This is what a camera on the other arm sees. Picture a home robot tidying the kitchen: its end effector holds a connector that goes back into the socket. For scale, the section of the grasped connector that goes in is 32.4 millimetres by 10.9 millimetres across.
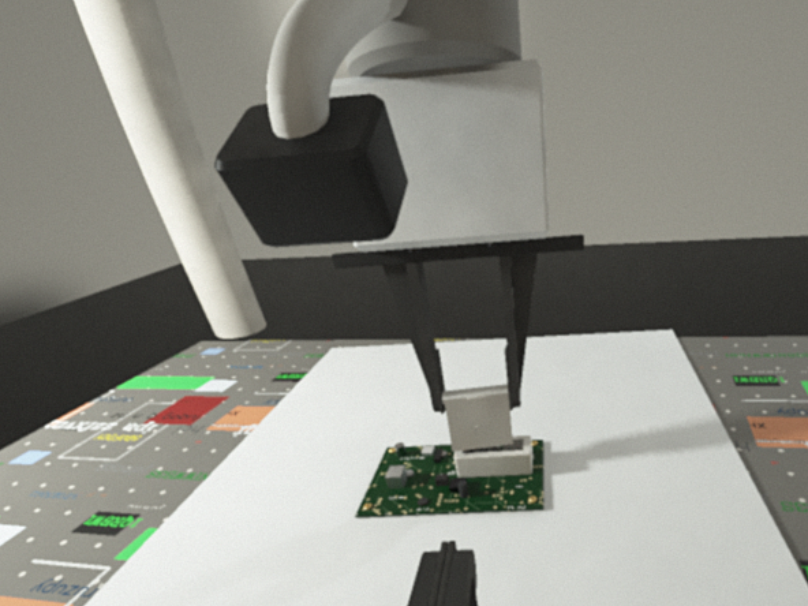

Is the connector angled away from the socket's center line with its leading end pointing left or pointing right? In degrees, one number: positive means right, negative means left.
-2
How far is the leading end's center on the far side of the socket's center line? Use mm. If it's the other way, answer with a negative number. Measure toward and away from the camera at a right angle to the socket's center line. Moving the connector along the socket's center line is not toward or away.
1.1
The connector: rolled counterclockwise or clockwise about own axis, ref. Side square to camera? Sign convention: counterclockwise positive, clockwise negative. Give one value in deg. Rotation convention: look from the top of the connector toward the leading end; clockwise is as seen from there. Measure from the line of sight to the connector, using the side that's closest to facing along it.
1
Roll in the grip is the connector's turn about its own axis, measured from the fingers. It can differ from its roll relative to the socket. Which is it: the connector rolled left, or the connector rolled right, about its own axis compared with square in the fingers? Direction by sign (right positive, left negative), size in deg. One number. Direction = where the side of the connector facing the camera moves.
10
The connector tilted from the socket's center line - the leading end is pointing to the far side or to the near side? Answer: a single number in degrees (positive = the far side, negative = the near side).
-3
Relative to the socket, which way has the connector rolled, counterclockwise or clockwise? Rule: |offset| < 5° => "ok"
Counterclockwise
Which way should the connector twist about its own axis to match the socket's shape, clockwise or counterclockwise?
Clockwise
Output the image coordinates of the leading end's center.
x=482, y=443
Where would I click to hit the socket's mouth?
x=493, y=446
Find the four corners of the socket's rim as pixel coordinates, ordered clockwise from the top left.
x=464, y=441, x=523, y=438, x=523, y=450, x=461, y=453
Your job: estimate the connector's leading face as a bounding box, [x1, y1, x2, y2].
[451, 435, 513, 451]
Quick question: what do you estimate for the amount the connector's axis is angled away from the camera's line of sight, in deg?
61°
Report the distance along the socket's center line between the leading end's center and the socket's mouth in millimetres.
2.0 mm
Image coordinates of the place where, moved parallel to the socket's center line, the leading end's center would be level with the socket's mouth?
x=482, y=446
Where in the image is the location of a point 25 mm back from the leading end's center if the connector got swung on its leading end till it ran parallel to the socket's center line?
x=475, y=402
